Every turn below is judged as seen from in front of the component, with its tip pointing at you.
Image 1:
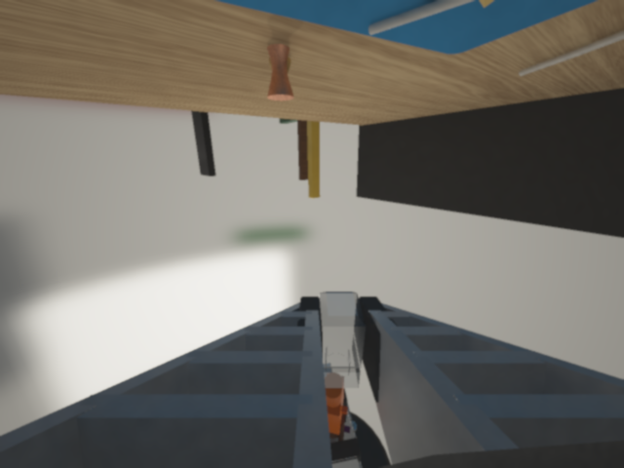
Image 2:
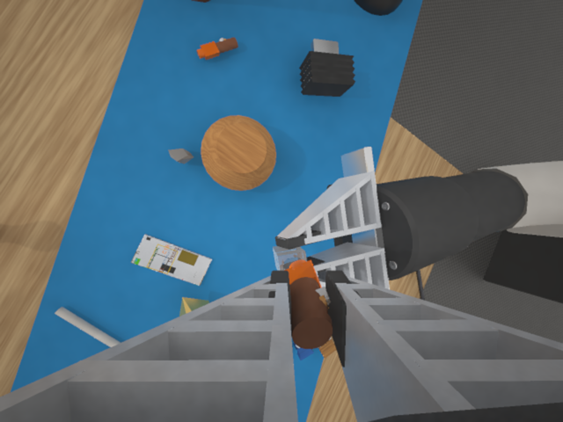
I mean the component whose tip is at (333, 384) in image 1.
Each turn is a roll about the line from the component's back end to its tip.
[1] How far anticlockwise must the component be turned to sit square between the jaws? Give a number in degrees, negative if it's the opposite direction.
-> +22
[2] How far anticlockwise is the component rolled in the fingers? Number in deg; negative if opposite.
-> -22
